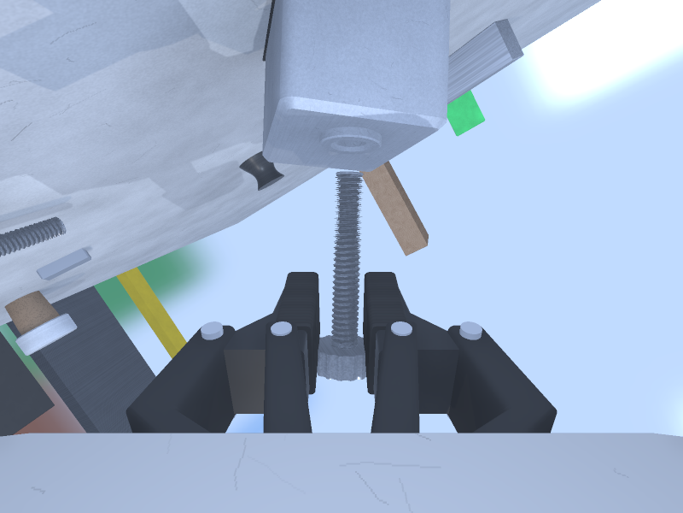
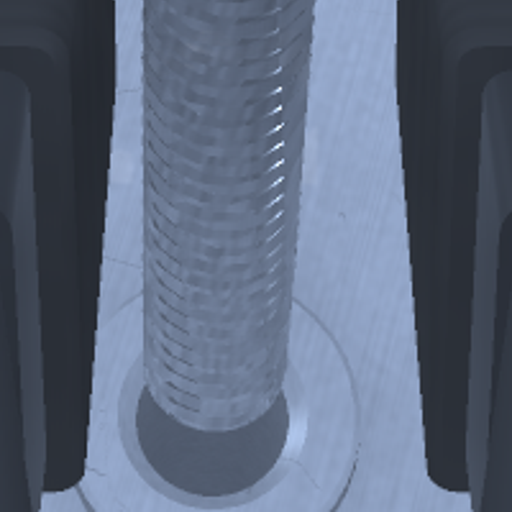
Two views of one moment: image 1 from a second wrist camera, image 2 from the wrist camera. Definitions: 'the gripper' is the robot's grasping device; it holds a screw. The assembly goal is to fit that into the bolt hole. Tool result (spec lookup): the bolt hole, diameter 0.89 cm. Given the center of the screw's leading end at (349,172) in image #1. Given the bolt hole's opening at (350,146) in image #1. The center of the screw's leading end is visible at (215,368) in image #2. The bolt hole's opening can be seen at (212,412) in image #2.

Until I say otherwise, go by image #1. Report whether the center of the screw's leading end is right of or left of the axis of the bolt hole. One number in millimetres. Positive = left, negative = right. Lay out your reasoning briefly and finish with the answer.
Tip at (349,172), bolt hole at (350,146)
Gap along the axis ≈ 7.4 mm
Pushed straight in, it lands at (350,146)
Its miss has a component of 0.0 px right
Scale that way ≈ 3.6 px/mm
Offset = 0.0 / 3.6 = 0.0 mm
So: 0.0
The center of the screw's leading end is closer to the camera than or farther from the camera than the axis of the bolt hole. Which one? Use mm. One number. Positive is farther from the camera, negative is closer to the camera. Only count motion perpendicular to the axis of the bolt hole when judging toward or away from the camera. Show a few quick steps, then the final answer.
Image #1: tip at (349,172), bolt hole at (350,146)
Image #2: tip at (215,368), bolt hole at (212,412)
Let g be the gap along the axis, d the offset away from image #1's camera, and s the offset to the right in image #1
s ≈ 0.0 mm
In image #1 it looks 7.1 mm out along the axis: 0.96 g + 0.28 d = 7.1
In image #2 it looks 2.3 mm out along the axis: 0.33 g + 0.94 d - 0.05 s = 2.3
Solving: g = 7.4 mm, d = -0.2 mm
So: -0.2
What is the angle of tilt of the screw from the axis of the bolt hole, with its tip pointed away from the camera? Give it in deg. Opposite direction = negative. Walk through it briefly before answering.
If it were straight, the screw would be seen about 77° from end-on
It's seen about 85° from end-on
Its tail end leans 85 - 77 = 8° farther from the camera, so its tip points closer to the camera
So: -8
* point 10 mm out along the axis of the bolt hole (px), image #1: (349,182)
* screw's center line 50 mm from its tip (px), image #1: (344,347)
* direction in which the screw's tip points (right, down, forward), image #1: [0.03, -0.99, -0.11]
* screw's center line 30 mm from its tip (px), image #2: (226,59)
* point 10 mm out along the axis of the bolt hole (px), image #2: (216,349)
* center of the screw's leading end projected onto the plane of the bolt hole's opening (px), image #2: (212,414)
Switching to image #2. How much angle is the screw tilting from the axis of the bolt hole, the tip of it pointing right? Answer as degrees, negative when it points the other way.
0
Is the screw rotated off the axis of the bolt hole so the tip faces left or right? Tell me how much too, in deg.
0°
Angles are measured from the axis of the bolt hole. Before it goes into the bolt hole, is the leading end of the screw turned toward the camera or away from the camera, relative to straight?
toward
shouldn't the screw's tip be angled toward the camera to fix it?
no
